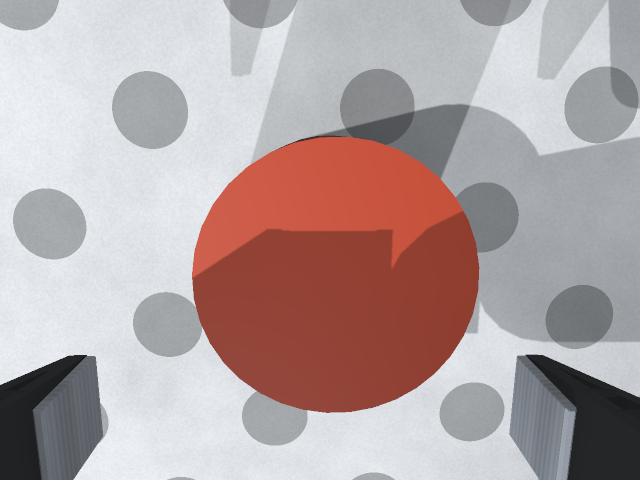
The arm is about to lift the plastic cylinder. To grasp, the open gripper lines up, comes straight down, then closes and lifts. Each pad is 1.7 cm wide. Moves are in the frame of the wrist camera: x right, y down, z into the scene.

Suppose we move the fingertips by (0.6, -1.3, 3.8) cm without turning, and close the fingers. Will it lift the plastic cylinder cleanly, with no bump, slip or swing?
Yes.

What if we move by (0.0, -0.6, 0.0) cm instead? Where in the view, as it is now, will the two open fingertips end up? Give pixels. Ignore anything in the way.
(100, 366) and (512, 366)

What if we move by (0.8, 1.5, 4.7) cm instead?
(201, 396) and (477, 395)

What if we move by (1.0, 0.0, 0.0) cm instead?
(153, 394) and (564, 393)

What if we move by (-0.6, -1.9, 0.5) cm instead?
(84, 293) and (475, 294)

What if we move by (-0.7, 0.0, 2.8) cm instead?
(122, 360) and (440, 359)
